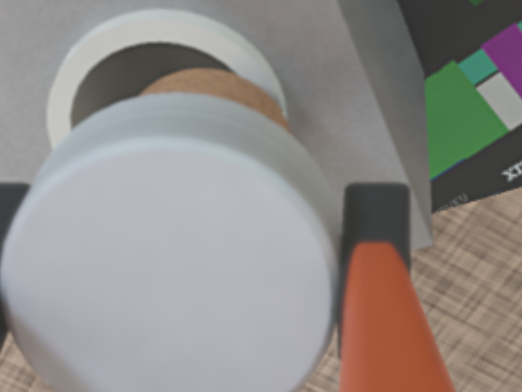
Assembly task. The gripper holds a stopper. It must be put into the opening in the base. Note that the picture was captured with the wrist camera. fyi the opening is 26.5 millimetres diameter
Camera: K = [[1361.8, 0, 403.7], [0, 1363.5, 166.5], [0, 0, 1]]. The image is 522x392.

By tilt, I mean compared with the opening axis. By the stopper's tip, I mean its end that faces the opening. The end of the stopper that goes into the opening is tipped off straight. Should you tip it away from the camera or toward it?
toward
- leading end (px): (206, 150)
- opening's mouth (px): (166, 129)
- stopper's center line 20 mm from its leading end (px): (191, 211)
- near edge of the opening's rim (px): (188, 45)
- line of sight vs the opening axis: 29.2°
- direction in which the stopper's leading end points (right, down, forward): [-0.04, -0.39, 0.92]
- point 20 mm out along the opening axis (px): (144, 203)
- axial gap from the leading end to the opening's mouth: 3.5 mm
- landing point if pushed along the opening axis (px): (209, 138)
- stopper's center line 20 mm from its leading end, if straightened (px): (188, 228)
